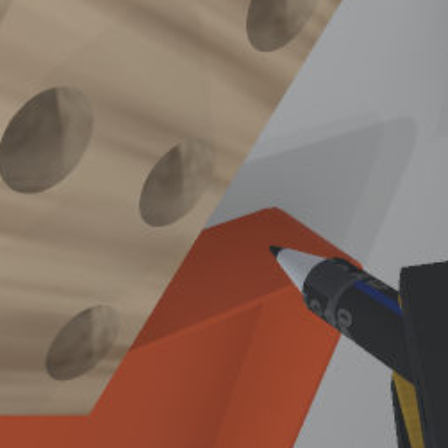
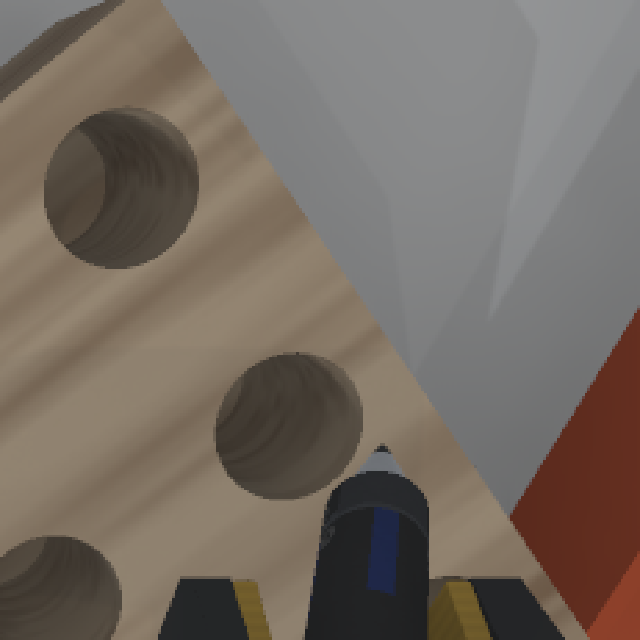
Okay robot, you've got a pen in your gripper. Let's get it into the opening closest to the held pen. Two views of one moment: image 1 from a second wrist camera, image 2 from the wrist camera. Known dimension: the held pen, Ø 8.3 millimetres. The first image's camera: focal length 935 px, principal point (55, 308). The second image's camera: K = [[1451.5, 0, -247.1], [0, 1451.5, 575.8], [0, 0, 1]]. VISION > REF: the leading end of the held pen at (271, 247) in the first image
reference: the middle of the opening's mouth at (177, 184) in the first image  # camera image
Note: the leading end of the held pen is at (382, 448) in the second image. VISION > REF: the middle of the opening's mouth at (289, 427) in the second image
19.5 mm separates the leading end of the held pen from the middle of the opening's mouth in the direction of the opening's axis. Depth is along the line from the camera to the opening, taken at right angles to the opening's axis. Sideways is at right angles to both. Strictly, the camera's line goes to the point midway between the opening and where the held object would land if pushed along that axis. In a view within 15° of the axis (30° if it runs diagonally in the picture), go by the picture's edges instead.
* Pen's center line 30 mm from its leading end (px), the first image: (390, 326)
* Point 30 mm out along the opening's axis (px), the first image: (317, 285)
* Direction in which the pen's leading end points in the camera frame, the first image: [-0.29, -0.38, 0.88]
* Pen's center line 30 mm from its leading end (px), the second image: (370, 585)
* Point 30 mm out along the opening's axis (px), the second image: (419, 484)
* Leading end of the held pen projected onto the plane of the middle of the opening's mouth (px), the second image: (302, 415)
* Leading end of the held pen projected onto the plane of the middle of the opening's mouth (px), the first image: (184, 184)

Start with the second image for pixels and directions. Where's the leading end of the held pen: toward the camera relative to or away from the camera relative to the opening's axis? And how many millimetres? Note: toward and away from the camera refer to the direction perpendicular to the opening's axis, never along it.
Away, 0.7 mm

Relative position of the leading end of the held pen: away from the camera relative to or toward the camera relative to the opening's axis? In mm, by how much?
Away, 0.7 mm

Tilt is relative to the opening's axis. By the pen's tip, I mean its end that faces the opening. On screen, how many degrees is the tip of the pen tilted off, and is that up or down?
19.6°, up

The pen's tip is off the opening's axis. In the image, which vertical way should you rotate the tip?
Down

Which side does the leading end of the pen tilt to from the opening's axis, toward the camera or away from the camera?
Away

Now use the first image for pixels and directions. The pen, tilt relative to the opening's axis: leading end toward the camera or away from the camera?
Away

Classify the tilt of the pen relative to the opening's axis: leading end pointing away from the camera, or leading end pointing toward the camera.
Away
